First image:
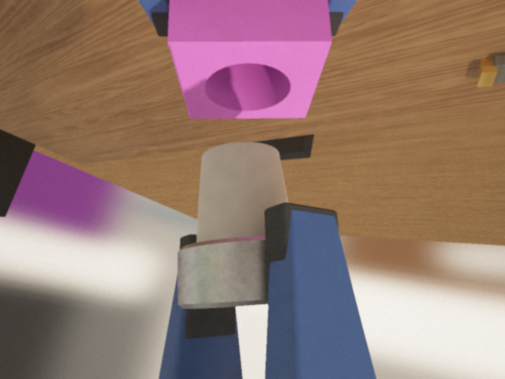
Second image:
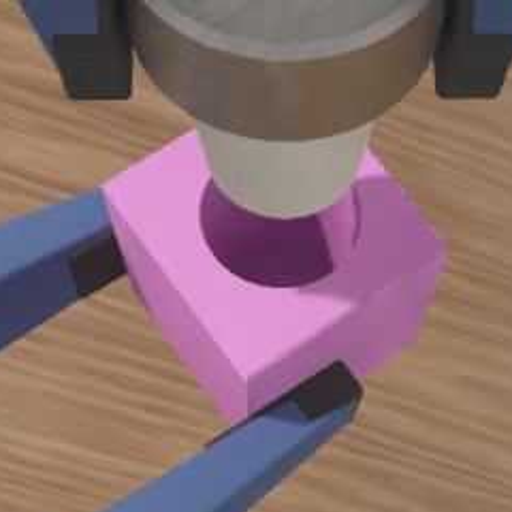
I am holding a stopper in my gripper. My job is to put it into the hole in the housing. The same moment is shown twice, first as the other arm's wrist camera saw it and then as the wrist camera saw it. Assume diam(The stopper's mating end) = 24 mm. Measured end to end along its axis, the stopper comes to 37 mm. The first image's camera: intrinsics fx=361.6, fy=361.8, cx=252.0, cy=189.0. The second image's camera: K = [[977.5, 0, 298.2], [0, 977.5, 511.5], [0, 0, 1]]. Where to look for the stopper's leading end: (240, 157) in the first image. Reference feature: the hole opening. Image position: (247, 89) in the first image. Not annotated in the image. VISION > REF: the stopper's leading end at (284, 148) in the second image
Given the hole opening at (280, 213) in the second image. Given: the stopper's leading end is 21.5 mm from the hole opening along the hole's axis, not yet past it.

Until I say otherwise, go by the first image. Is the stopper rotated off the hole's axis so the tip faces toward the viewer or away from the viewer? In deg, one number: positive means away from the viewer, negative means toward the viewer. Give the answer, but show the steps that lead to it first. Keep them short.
If it were straight, the stopper would be seen about 68° from end-on
It's seen about 69° from end-on
Its back end leans 69 - 68 = 1° away from the viewer, so its tip points toward the viewer
Answer: -1
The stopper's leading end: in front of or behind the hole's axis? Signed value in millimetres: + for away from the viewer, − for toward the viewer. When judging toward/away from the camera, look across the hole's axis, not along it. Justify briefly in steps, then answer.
The first image: tip at (240, 157), hole at (247, 89)
The second image: tip at (284, 148), hole at (280, 213)
Let g be the gap along the axis, d the offset away from the first image's camera, and s the offset to the right in the first image
s ≈ -2.4 mm
In the first image it looks 17.4 mm out along the axis: 0.85 g + 0.53 d + 0.01 s = 17.4
In the second image it looks 0.2 mm across the axis (right is positive): 0.8 d - 0.61 s = 0.2
Solving: g = 21.5 mm, d = -1.6 mm
Answer: -1.6
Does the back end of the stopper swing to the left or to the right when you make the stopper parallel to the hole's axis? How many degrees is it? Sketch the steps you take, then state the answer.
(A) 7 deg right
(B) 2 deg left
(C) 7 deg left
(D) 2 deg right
Tip at (240, 157)
30 mm back along its center line: (247, 271)
If it were straight, that would be at (242, 271)
The difference has a component of 4.8 px to the right
At about 4.08 px/mm, that's 4.8 / 4.08 = 1.2 mm
Its back end leans asin(1.2 / 30) = 2° that way, so its tip points to the left
Answer: B
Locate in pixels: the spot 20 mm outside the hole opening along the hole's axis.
(249, 154)
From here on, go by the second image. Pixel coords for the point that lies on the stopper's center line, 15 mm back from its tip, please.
(284, 68)
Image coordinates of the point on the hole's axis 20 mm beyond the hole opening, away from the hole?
(282, 135)
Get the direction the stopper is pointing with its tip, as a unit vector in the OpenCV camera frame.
[-0.02, 0.26, 0.97]
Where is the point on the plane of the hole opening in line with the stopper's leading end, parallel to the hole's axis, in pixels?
(282, 230)
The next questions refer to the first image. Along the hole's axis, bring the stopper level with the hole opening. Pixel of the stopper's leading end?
(239, 86)
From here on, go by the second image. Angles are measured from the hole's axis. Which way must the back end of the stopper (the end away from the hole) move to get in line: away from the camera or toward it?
Toward it
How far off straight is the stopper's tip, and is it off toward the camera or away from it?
2°, toward the camera
